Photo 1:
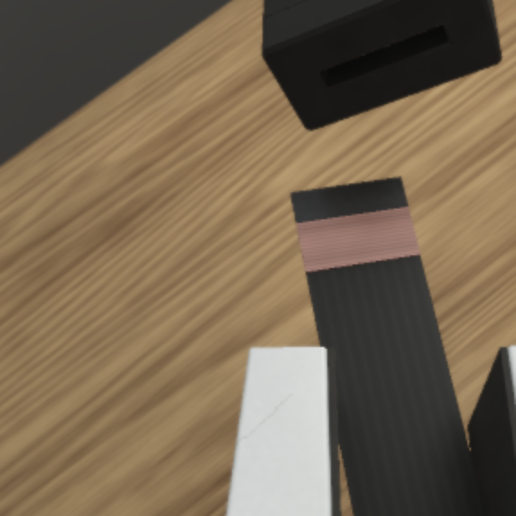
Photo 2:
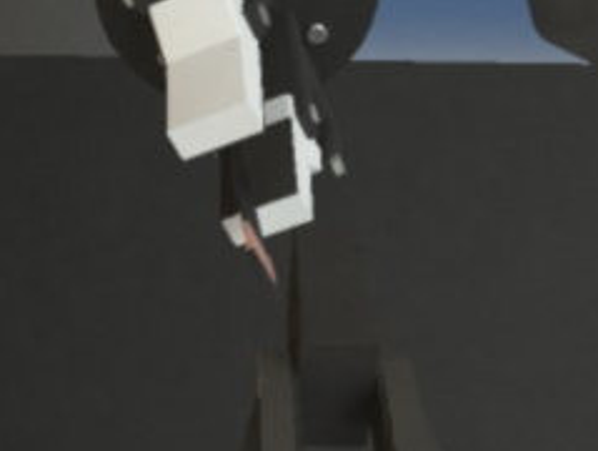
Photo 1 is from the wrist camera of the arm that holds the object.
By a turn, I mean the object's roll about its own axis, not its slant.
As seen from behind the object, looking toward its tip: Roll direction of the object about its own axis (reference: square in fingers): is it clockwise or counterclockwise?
counterclockwise

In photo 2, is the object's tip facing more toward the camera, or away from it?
toward
